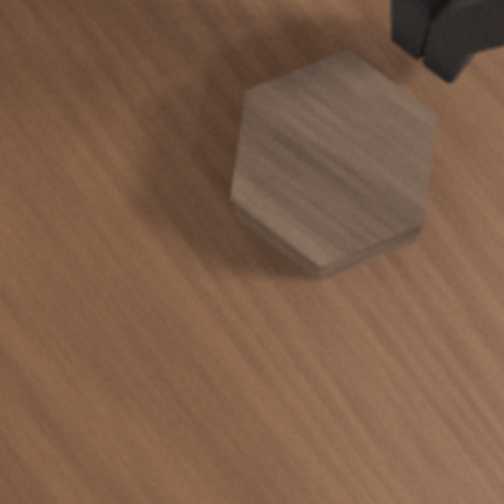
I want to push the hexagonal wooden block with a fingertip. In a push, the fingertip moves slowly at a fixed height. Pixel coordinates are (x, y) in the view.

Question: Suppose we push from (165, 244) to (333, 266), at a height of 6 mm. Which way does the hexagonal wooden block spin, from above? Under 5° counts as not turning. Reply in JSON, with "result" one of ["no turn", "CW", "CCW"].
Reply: {"result": "CCW"}
